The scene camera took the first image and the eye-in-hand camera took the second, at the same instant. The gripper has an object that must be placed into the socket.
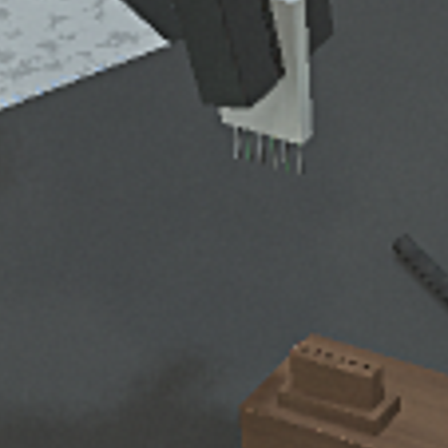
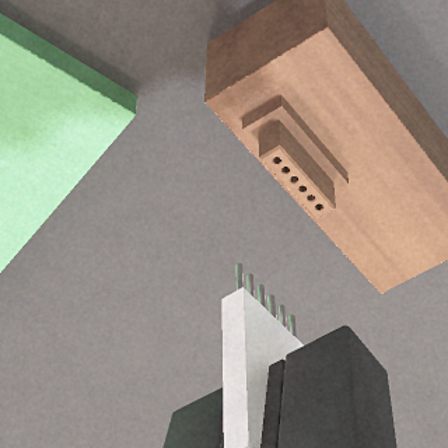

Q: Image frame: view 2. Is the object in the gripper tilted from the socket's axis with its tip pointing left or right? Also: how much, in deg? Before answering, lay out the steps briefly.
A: Tip at x=266, y=291
10 mm back along its center line: x=269, y=342
If it were straight, that would be at x=267, y=343
The difference has a component of 1.9 px right
At about 7.39 px/mm, that's 1.9 / 7.39 = 0.3 mm
Its back end leans asin(0.3 / 10) = 2° that way, so its tip points left
Answer: 2° left
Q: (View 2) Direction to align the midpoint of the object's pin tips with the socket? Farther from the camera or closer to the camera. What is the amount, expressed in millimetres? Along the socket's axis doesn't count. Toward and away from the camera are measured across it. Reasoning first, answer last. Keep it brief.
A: View 2: tip at x=266, y=291, socket at x=298, y=184
View 1: tip at x=269, y=165, socket at x=335, y=357
Let g be the gap along the axis, d the offset away from view 2's camera, and s the offset to the right in view 2
s ≈ -5.7 mm
In view 2 it looks 15.0 mm out along the axis: 0.62 g + 0.78 d + 0.02 s = 15.0
In view 1 it looks 33.6 mm out along the axis: 0.82 g - 0.53 d + 0.22 s = 33.6
Solving: g = 36.4 mm, d = -9.5 mm
Answer: 9.5 mm farther
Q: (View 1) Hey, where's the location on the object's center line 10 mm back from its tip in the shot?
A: x=265, y=113
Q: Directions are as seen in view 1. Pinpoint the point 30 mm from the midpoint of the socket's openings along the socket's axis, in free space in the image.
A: x=324, y=213
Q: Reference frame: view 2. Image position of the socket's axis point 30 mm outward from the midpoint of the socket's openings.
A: x=305, y=307
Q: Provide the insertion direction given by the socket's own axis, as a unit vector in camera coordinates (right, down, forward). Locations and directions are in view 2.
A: [-0.08, -0.67, 0.74]
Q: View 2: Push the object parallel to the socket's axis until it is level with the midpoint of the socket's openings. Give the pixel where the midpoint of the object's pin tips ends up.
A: x=263, y=140
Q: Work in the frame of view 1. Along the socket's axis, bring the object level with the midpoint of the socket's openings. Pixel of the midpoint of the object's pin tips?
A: x=284, y=339
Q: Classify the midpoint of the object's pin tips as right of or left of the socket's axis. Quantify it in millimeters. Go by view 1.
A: 8.9 mm left
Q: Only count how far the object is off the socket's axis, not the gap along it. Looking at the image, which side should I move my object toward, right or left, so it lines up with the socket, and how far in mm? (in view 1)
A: Right, 8.9 mm
